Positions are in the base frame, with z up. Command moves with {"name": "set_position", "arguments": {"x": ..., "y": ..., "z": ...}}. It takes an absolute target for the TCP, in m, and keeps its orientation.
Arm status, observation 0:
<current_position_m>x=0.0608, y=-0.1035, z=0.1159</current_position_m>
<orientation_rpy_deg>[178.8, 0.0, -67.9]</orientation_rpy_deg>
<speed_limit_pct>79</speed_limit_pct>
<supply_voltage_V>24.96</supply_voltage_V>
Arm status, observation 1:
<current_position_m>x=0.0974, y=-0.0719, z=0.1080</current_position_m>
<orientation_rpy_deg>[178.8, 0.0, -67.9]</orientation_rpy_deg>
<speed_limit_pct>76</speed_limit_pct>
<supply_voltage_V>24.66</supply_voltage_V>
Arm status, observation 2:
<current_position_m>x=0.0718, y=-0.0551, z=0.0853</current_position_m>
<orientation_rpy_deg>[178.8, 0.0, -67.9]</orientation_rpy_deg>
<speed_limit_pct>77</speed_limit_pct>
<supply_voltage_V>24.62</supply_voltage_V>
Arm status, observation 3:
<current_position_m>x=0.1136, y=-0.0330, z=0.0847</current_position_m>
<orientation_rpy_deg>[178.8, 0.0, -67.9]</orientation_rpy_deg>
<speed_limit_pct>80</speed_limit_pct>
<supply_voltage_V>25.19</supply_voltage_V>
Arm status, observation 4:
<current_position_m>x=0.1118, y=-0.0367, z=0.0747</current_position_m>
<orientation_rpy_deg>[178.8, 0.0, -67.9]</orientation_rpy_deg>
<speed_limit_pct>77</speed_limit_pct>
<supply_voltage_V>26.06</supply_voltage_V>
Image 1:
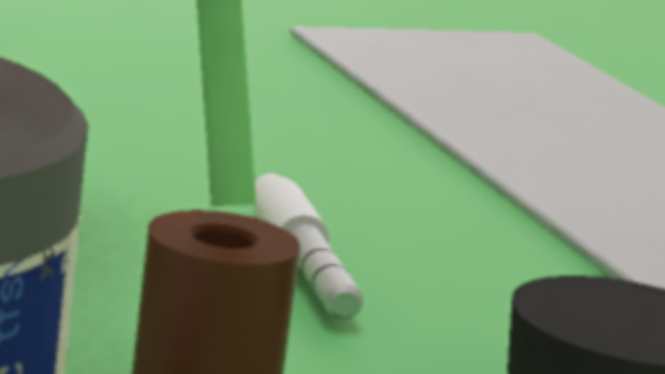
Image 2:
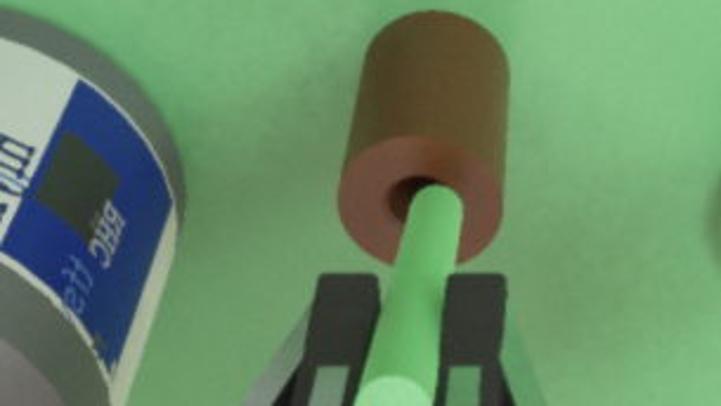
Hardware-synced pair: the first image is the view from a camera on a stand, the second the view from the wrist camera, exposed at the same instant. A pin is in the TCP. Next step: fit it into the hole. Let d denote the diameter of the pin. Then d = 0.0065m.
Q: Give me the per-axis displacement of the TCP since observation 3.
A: x=-0.0018, y=-0.0037, z=-0.0100
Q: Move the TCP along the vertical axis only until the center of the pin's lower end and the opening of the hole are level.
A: {"name": "set_position", "arguments": {"x": 0.1118, "y": -0.0367, "z": 0.0710}}
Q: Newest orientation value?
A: [178.8, 0.0, -67.9]
